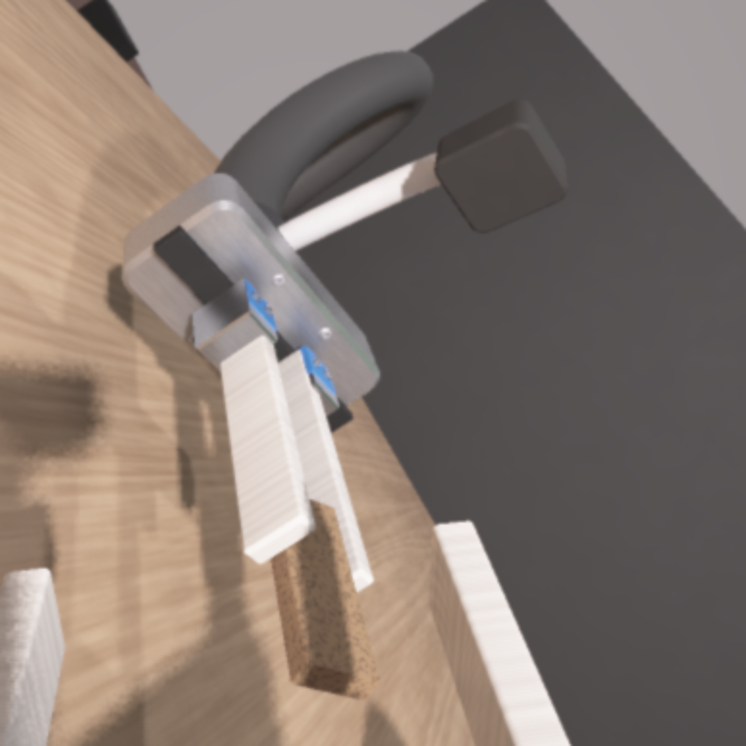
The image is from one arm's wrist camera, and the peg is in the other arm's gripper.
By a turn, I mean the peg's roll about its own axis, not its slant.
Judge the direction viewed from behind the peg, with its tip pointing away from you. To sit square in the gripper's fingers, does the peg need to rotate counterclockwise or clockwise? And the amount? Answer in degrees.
22° counterclockwise
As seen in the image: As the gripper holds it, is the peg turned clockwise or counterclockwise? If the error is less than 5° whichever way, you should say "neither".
Counterclockwise
